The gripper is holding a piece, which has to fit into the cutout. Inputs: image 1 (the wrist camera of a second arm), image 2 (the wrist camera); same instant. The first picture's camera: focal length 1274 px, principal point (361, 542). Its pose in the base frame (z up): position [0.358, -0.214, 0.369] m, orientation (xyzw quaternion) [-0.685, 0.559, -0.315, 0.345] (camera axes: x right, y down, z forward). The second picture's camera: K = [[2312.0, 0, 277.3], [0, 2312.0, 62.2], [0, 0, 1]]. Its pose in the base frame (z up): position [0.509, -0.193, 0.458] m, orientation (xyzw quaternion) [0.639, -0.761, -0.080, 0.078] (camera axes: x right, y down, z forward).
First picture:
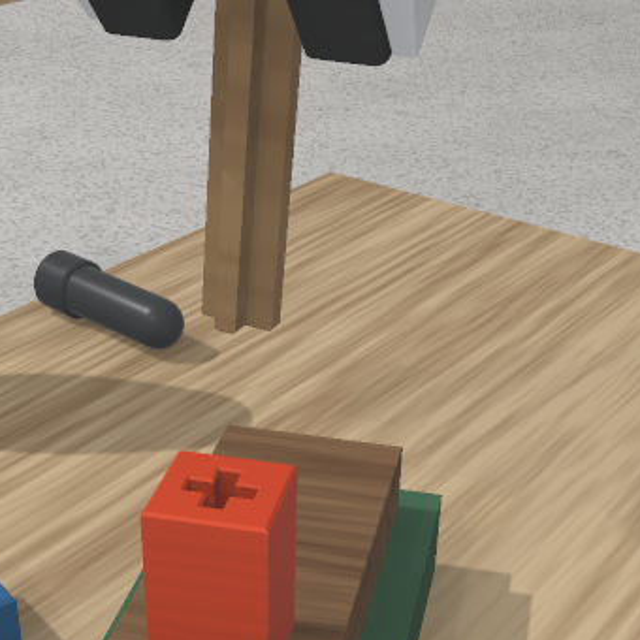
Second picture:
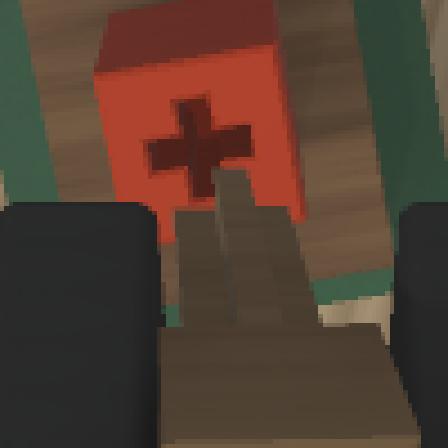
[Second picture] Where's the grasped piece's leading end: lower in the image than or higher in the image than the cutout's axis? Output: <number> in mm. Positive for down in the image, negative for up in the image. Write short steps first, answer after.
Tip at (230, 222), cutout at (200, 149)
Gap along the axis ≈ 19.3 mm
Pushed straight in, it lands at (231, 145)
Its miss has a component of 4.1 px up in the image
Scale that way ≈ 13.44 px/mm
Offset = 4.1 / 13.44 = 0.3 mm
Answer: -0.3
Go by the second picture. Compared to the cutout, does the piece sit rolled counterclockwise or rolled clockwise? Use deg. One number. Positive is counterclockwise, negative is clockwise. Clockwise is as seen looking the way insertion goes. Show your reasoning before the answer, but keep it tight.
Across its tip, its midline runs from (173, 223) to (287, 221)
Matched to the cutout, that would run from (174, 233) to (286, 212)
So it's rolled about 10° clockwise
Answer: -10
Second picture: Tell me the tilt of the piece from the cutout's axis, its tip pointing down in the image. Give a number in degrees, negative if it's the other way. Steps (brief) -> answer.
Tip at (230, 222)
30 mm back along its center line: (256, 363)
If it were straight, that would be at (228, 391)
The difference has a component of 28.1 px up in the image
At about 18.49 px/mm, that's 28.1 / 18.49 = 1.5 mm
Its back end leans asin(1.5 / 30) = 3° that way, so its tip points down in the image
Answer: +3
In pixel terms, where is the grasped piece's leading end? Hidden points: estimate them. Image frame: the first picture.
(240, 320)
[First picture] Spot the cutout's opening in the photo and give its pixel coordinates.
(221, 487)
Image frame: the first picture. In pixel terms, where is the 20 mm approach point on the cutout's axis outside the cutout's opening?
(218, 310)
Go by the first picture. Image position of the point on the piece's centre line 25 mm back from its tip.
(257, 48)
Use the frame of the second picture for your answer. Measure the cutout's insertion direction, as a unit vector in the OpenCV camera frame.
[-0.02, -0.22, 0.98]
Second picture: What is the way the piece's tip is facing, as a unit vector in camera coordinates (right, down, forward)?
[-0.06, -0.17, 0.98]
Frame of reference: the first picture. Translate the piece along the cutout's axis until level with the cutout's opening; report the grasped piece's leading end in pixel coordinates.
(241, 490)
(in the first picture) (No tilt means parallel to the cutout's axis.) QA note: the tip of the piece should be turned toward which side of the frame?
Right
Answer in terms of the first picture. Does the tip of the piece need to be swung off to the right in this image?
Yes.
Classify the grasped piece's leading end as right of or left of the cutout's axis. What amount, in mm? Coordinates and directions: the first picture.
Right, 2.1 mm
